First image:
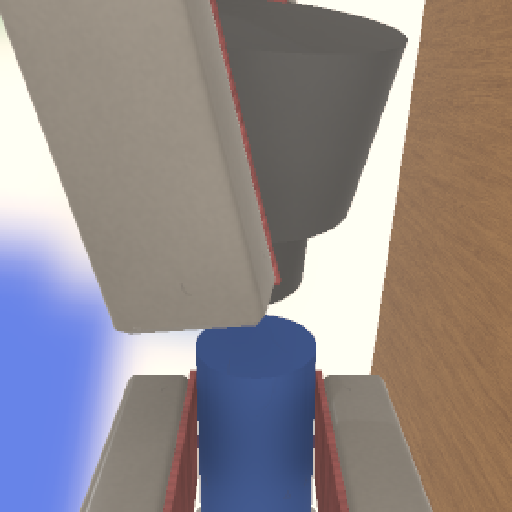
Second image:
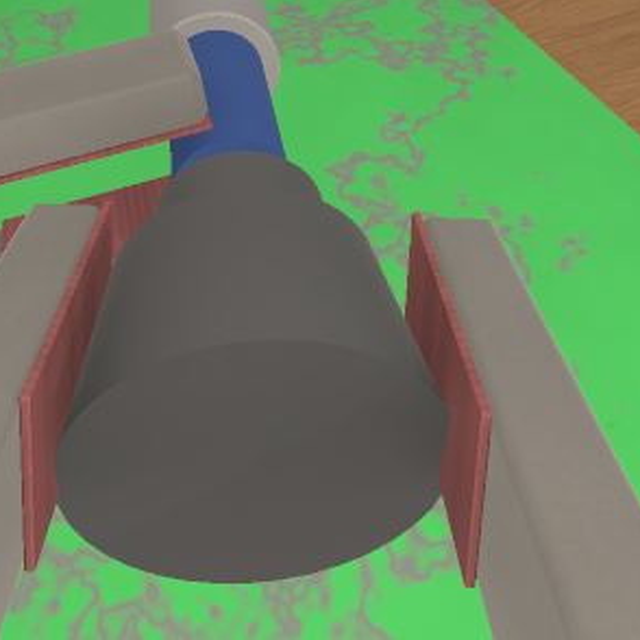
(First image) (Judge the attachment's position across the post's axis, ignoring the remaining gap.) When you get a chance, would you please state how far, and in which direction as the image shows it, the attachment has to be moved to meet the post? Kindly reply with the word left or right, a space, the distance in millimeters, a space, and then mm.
right 5.1 mm

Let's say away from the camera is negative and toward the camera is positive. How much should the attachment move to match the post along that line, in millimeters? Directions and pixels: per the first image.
+0.9 mm

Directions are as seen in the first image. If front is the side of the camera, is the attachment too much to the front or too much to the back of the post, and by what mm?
Too much to the back, 0.9 mm.

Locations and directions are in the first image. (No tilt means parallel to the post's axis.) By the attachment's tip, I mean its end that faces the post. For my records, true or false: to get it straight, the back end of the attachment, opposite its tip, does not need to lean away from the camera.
False

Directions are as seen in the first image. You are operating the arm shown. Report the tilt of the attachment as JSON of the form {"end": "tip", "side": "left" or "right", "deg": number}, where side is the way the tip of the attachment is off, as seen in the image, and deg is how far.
{"end": "tip", "side": "left", "deg": 6}
